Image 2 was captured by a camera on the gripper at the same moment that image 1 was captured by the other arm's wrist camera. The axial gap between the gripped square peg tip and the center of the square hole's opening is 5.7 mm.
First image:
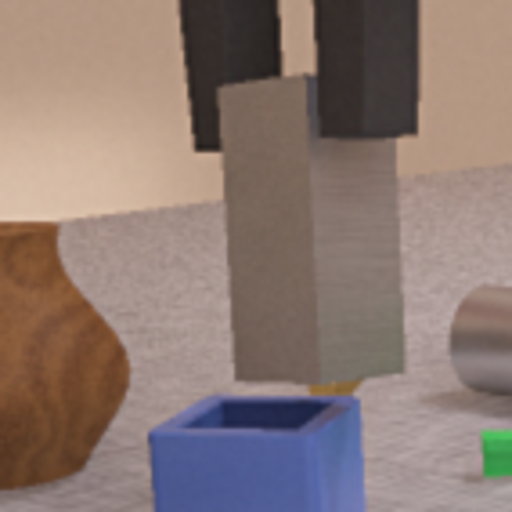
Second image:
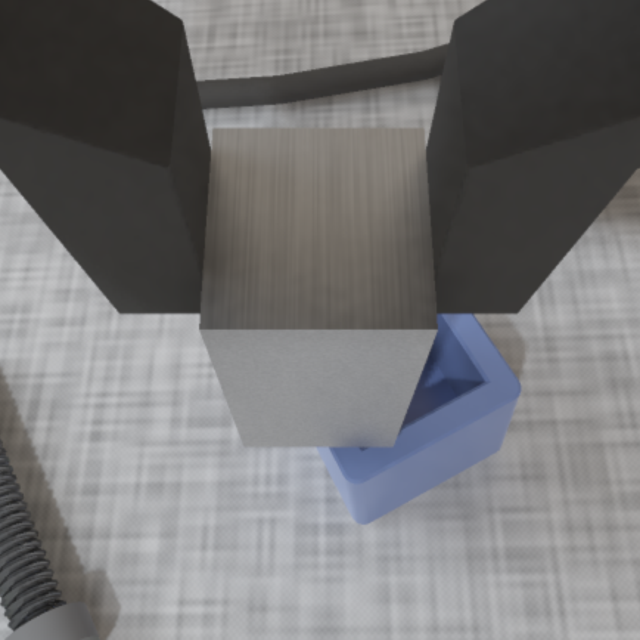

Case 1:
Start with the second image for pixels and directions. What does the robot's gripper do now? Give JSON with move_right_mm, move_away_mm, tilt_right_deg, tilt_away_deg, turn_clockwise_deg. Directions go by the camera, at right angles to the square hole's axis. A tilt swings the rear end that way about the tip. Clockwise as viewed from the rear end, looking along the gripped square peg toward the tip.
{"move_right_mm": 9.6, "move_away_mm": 3.9, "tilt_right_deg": -4, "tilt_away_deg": 5, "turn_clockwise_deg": -27}
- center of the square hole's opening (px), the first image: [257, 413]
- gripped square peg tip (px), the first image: [320, 377]
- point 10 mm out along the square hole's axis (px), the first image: [253, 348]
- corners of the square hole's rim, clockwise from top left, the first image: [178, 426], [222, 399], [333, 401], [296, 429]
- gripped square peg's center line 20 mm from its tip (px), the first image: [313, 242]
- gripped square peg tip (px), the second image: [318, 374]
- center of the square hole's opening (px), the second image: [390, 354]
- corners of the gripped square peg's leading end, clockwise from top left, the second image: [249, 306], [387, 306], [393, 447], [244, 447]
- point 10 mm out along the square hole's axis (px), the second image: [389, 323]
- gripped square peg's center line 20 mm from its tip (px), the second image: [318, 320]
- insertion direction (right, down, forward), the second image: [0.08, 0.53, 0.85]
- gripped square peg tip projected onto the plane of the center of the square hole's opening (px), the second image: [321, 390]
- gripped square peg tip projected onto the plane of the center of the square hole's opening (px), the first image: [322, 414]
